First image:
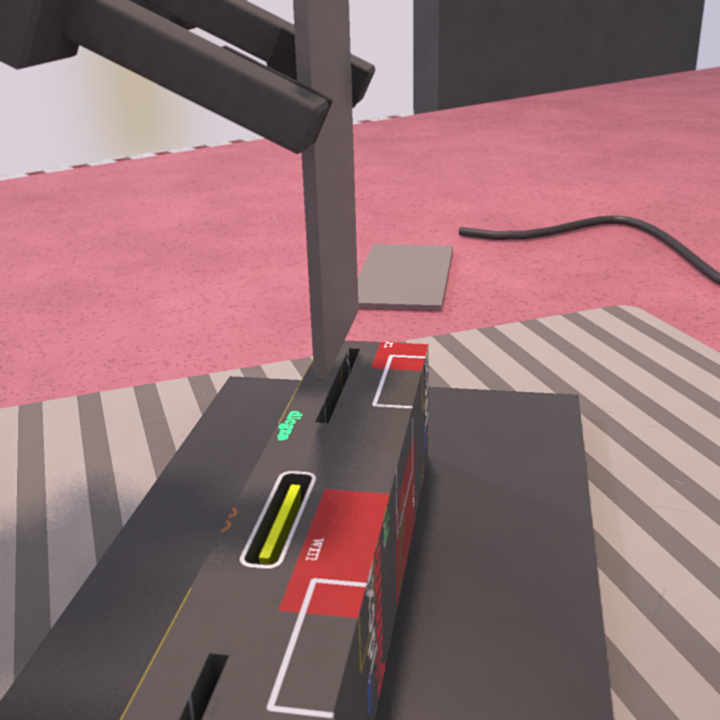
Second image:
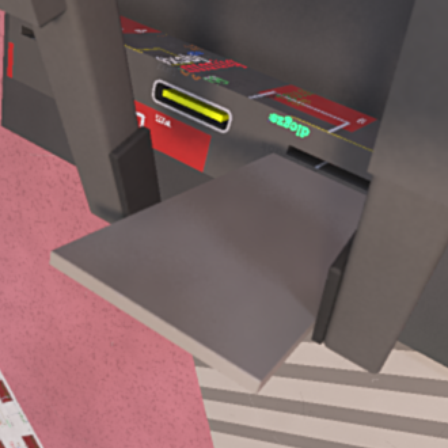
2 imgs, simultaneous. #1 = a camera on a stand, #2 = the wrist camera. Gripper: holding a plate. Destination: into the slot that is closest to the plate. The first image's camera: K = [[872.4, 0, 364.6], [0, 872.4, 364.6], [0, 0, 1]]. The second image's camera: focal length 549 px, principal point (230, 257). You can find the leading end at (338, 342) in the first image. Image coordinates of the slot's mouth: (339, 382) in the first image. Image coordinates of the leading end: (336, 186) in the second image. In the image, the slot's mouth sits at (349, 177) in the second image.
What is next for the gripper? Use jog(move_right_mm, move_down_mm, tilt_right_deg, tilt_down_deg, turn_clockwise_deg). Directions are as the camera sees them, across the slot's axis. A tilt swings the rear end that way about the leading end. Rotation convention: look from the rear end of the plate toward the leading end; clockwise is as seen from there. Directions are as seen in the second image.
jog(0.0, -0.1, 0, 0, 0)
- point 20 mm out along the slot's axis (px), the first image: (336, 308)
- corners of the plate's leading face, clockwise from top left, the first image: (348, 311), (358, 311), (326, 380), (314, 379)
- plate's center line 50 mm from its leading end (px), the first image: (329, 137)
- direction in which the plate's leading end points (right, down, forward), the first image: [0.03, 0.90, 0.42]
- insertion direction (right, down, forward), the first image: [0.03, 0.90, 0.42]
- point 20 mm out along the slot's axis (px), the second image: (324, 194)
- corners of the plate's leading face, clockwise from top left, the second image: (273, 152), (407, 214), (403, 223), (270, 161)
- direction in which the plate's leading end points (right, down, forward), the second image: [0.50, -0.35, 0.79]
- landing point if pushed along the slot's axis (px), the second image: (349, 177)
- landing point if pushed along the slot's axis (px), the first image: (340, 382)

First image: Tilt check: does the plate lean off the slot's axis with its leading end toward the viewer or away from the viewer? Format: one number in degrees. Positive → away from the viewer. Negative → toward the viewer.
0.0
